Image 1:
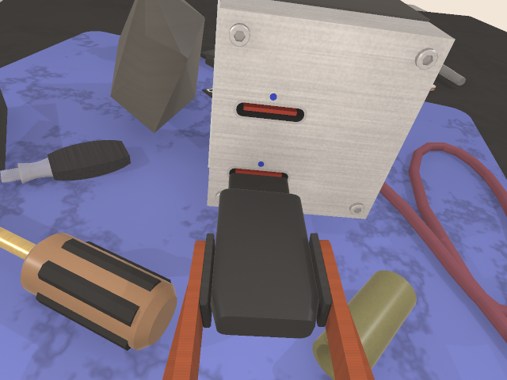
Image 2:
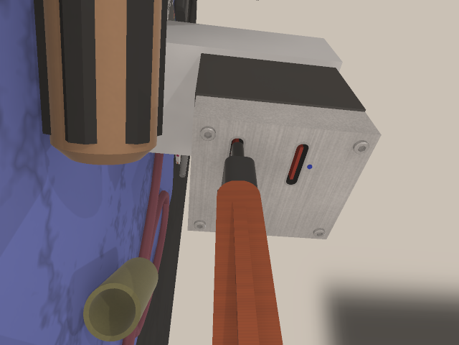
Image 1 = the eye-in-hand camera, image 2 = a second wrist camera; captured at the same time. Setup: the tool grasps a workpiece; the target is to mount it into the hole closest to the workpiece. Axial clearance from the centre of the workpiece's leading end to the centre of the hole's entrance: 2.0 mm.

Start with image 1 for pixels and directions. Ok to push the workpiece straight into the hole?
Yes. It's lined up and straight, so slide it straight in.

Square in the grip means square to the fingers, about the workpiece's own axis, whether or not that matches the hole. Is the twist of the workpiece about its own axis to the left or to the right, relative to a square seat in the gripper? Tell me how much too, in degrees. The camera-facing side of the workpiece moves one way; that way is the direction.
7° right
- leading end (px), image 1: (258, 179)
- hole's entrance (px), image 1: (258, 175)
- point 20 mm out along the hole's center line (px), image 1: (260, 217)
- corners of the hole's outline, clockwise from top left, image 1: (229, 167), (289, 173), (286, 183), (228, 177)
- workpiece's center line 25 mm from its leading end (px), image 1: (261, 236)
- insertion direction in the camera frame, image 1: [-0.01, -0.64, 0.76]
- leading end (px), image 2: (234, 163)
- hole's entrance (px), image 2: (234, 160)
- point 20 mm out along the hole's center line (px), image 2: (236, 198)
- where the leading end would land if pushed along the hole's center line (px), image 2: (234, 159)
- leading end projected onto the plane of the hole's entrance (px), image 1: (258, 175)
